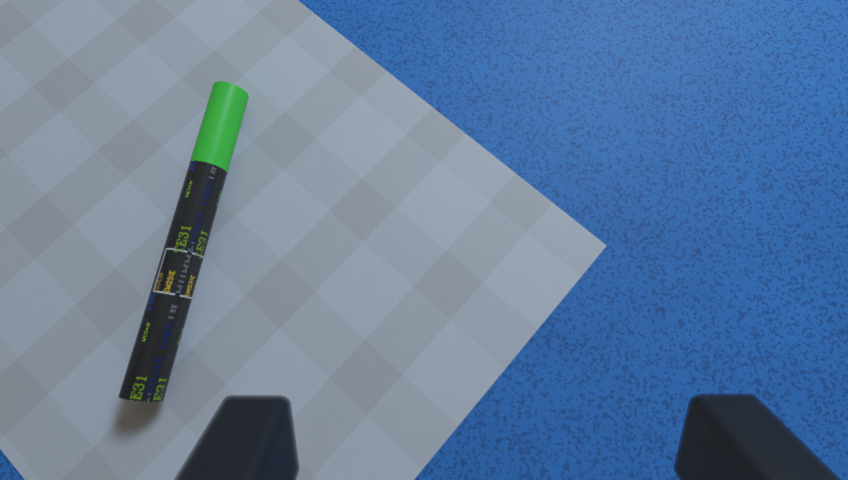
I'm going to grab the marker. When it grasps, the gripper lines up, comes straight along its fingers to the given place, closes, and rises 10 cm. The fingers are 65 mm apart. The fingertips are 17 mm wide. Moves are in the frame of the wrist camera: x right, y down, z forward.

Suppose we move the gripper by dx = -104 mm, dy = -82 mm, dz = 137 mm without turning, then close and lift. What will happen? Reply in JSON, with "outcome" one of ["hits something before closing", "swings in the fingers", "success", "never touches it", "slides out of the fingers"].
{"outcome": "success"}

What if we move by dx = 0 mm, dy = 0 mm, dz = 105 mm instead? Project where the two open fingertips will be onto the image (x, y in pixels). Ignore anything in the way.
(369, 323) and (532, 322)

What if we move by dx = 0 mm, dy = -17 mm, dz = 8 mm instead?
(307, 325) and (656, 323)
